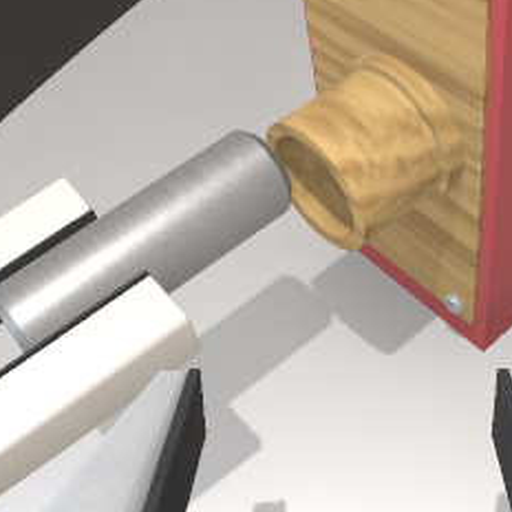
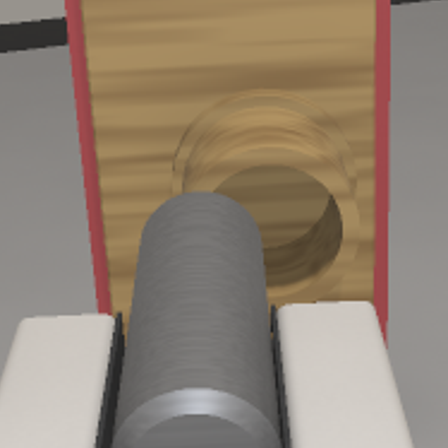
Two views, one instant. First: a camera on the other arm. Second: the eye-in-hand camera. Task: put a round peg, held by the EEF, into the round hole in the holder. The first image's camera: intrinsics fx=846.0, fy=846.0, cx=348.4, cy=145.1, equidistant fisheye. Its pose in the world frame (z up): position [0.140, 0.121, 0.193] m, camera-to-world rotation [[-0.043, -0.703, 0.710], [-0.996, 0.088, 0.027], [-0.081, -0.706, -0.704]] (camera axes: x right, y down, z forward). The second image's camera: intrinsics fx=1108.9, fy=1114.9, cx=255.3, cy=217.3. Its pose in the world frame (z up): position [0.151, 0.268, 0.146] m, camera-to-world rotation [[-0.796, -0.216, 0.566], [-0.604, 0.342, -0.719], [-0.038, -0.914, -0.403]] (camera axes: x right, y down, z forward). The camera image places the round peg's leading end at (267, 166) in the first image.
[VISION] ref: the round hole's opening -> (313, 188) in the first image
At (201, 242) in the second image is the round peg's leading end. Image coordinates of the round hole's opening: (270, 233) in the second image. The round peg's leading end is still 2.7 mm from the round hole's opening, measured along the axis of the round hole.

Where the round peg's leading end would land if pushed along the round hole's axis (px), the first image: (277, 159)
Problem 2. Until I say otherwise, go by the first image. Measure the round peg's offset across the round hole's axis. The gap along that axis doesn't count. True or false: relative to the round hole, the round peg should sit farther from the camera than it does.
False
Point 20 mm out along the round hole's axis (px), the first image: (233, 244)
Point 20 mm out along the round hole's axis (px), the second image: (276, 288)
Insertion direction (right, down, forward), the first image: [0.74, -0.51, 0.43]
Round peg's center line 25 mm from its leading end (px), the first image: (168, 232)
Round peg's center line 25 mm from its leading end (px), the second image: (199, 316)
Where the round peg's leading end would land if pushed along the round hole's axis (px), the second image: (201, 235)
